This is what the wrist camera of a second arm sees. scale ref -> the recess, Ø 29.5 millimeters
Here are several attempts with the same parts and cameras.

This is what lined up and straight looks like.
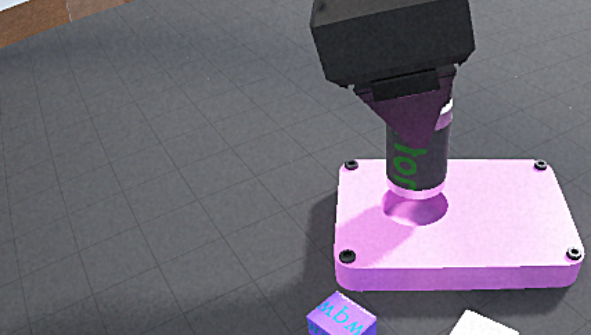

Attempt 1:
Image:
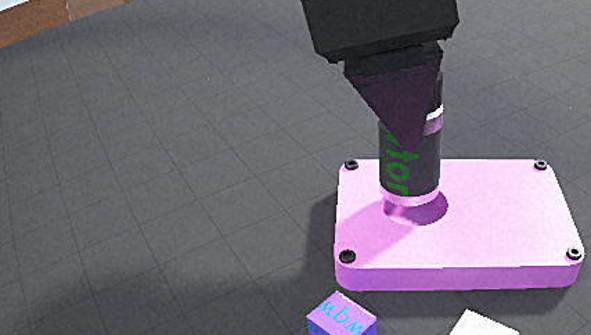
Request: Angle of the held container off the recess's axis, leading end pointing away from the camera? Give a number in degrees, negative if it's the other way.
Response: -3
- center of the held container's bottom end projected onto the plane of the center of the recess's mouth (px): (408, 204)

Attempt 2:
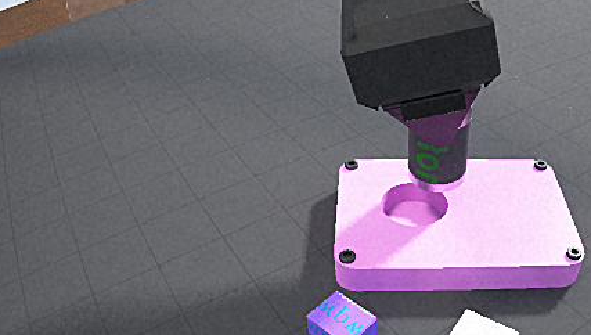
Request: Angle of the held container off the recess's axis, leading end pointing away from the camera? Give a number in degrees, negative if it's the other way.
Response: 5
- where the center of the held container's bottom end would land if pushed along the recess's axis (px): (435, 191)

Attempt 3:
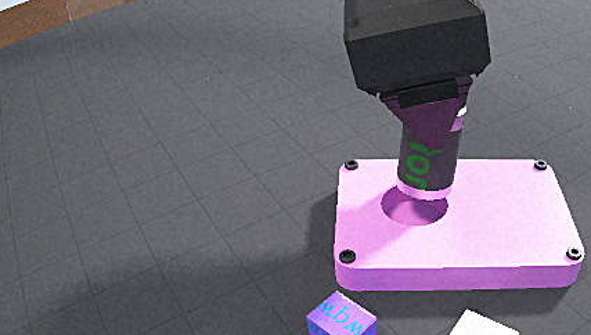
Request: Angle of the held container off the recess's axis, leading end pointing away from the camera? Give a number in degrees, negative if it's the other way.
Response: -8
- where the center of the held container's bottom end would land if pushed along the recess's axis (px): (423, 191)

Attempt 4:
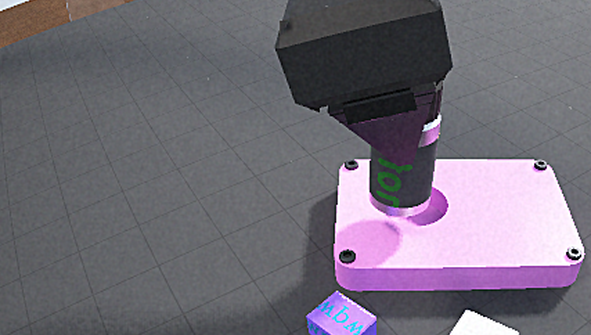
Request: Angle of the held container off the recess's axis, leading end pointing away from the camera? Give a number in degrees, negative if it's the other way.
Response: -1
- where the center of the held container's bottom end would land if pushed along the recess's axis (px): (398, 219)

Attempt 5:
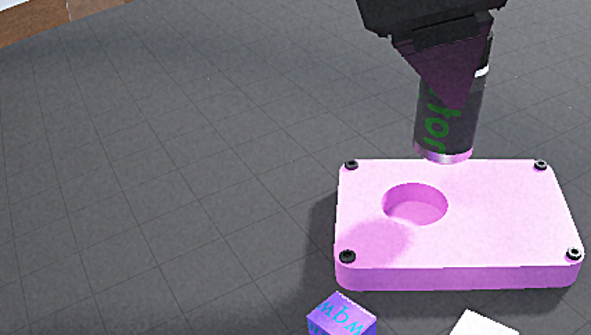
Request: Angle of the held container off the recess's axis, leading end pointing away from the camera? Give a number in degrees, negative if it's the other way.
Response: -1
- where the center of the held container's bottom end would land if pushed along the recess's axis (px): (437, 195)
